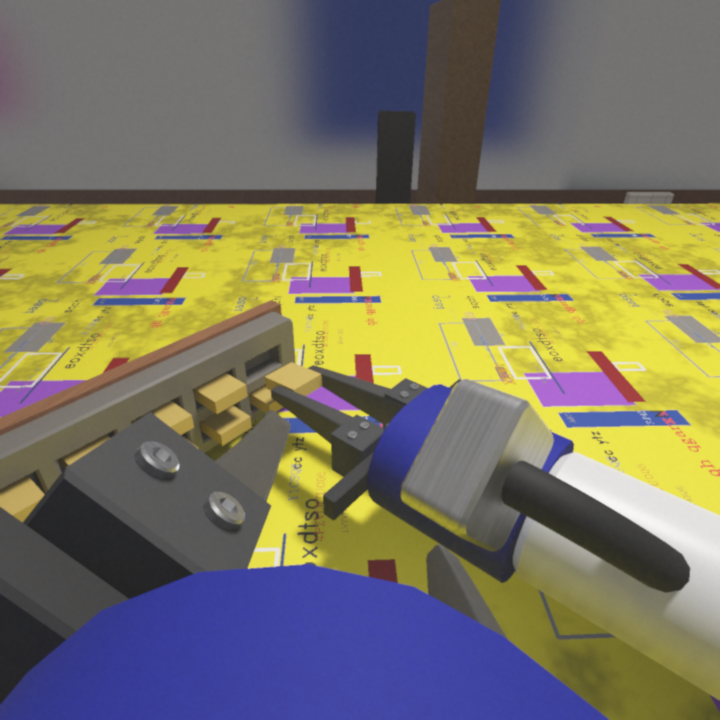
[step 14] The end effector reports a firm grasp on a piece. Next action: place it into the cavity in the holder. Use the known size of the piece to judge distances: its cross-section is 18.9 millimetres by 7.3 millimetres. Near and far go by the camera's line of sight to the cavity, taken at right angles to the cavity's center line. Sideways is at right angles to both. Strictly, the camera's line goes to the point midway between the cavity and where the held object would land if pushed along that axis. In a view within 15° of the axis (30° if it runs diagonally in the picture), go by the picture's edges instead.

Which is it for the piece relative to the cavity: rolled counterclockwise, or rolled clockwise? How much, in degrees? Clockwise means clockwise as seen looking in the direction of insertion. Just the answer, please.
1° clockwise
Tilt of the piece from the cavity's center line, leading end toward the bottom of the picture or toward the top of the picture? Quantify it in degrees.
3° down
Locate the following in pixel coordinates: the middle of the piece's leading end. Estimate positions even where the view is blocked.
x=279, y=375
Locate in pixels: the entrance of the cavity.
x=264, y=363
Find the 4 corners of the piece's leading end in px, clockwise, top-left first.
x=264, y=376, x=291, y=362, x=293, y=373, x=266, y=388
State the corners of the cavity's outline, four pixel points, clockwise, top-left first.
x=245, y=363, x=279, y=345, x=281, y=364, x=248, y=382
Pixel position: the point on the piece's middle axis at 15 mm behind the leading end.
x=298, y=383
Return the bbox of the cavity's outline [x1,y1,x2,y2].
[245, 345, 281, 382]
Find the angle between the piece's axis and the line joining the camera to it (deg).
46
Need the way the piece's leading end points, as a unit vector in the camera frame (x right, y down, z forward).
[-0.76, -0.27, 0.59]
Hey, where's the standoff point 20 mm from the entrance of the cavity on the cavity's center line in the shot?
x=289, y=376
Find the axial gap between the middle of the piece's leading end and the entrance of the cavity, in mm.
14.6
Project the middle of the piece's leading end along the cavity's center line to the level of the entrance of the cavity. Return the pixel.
x=261, y=365
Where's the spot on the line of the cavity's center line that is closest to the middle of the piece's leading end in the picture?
x=282, y=373
